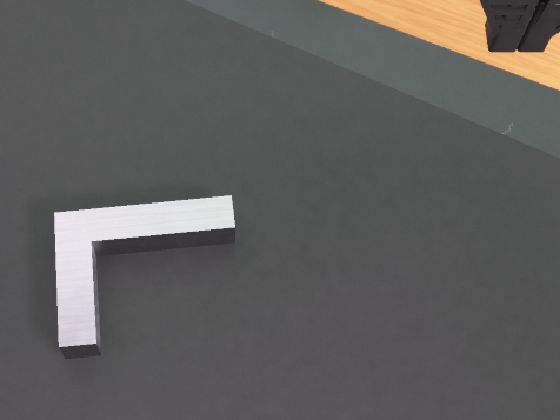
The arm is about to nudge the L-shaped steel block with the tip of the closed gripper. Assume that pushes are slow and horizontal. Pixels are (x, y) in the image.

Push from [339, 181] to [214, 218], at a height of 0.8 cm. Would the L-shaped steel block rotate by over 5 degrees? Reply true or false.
false
